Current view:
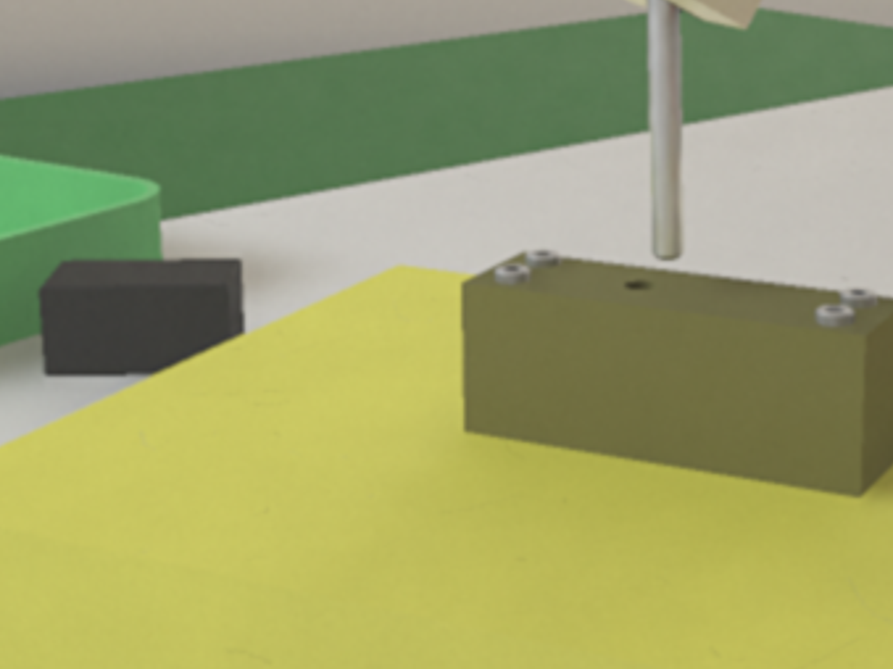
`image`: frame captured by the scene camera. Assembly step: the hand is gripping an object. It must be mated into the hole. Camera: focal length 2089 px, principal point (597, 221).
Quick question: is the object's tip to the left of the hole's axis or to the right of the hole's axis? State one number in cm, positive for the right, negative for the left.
0.4
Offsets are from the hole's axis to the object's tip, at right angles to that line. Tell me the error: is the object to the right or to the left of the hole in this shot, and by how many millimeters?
To the right, 4 millimeters
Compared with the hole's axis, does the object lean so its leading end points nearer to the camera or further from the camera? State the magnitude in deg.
Nearer, 2°
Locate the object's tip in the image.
(668, 258)
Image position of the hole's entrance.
(640, 285)
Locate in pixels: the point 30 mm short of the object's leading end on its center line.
(664, 31)
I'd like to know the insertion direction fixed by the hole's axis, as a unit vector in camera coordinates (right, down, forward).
[0.00, 0.97, 0.24]
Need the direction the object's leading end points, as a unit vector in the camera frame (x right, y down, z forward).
[0.03, 0.98, 0.20]
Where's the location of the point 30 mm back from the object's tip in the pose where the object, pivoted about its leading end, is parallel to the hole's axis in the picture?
(669, 33)
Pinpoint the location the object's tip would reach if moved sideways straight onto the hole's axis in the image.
(640, 256)
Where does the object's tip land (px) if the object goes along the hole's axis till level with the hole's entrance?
(668, 287)
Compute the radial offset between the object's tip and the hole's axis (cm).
0.4 cm
